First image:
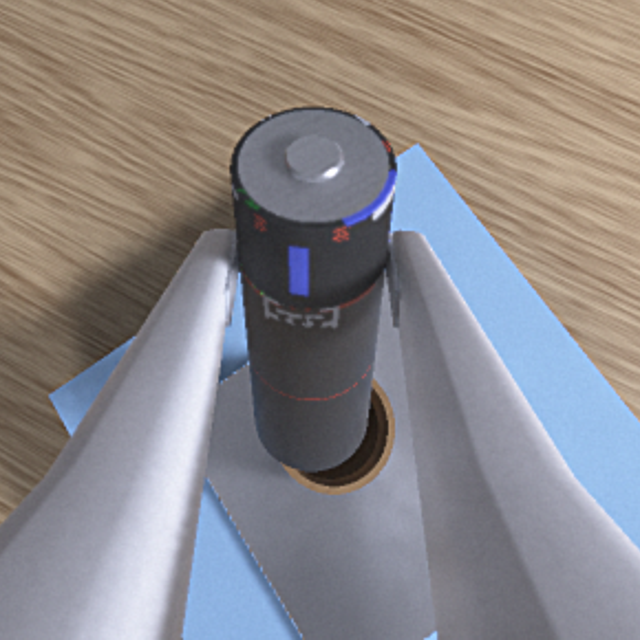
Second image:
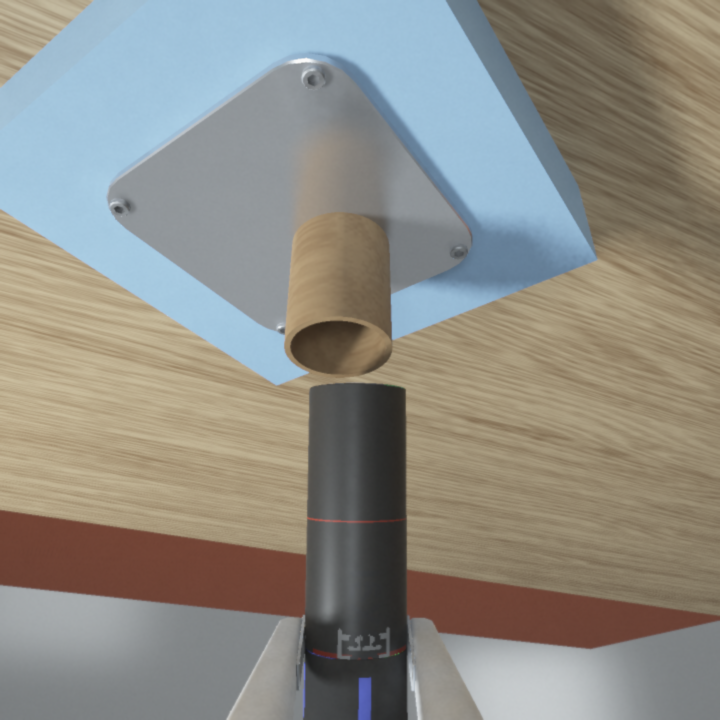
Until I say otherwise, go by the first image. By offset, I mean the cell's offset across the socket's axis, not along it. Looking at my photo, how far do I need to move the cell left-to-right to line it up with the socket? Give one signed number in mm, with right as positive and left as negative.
+4.4 mm
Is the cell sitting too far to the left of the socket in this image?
Yes
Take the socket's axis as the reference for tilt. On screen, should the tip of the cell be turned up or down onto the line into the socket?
up
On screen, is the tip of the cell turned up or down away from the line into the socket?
down
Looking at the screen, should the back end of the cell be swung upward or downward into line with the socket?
downward
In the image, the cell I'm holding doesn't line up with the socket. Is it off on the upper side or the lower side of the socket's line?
upper
